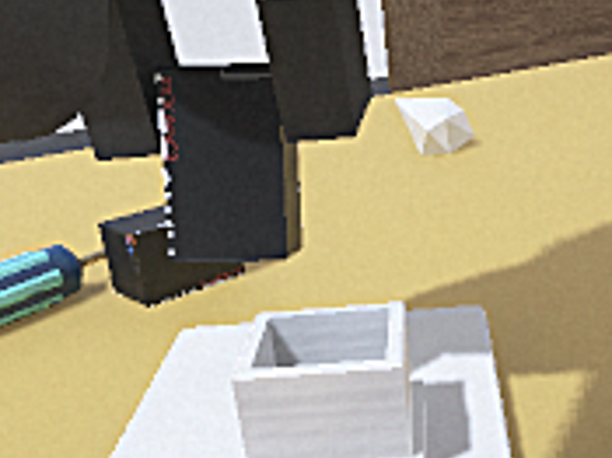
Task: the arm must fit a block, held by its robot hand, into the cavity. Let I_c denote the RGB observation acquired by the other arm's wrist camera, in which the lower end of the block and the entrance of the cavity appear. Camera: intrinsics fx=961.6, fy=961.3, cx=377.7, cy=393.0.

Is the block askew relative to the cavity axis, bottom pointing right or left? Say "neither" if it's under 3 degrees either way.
Left
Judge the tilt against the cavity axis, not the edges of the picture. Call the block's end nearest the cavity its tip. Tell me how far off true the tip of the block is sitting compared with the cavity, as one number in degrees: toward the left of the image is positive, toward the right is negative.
6°
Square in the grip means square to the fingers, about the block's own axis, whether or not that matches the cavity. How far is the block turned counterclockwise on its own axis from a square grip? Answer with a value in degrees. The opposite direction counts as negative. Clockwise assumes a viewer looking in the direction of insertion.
8
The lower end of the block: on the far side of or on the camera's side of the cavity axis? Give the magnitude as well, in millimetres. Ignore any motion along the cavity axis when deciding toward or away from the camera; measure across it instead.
Far side, 22.7 mm
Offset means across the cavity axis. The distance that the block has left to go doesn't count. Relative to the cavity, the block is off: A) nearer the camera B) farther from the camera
B
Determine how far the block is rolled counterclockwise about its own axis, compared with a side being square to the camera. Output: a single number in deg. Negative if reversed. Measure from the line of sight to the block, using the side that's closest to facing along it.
-11
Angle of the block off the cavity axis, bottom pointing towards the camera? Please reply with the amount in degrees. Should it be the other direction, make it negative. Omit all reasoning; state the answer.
12
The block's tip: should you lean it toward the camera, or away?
away
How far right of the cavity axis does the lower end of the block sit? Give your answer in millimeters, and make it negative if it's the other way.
-12.7
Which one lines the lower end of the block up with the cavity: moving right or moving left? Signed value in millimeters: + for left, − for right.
-12.7
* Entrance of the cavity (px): (323, 336)
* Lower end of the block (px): (239, 256)
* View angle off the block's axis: 85 degrees
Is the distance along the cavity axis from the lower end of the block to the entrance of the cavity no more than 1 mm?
No
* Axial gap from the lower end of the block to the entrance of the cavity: 9.4 mm
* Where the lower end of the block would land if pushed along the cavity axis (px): (247, 302)
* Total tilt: 14 degrees
